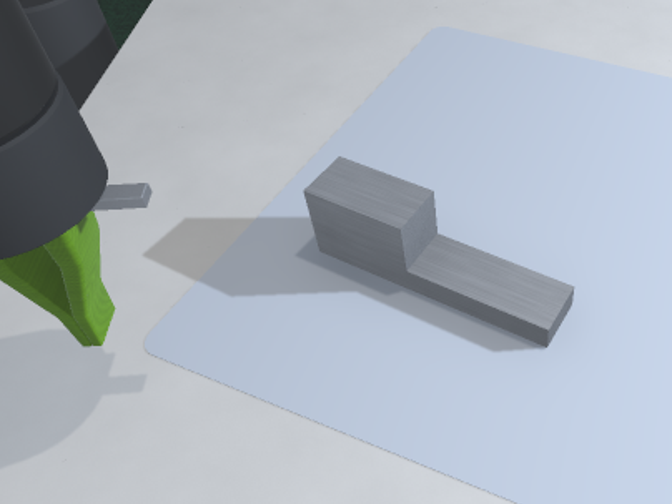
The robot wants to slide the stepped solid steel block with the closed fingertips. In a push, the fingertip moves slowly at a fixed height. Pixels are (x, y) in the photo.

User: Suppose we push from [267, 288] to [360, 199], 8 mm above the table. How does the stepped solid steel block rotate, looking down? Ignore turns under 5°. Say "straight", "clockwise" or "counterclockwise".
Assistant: clockwise
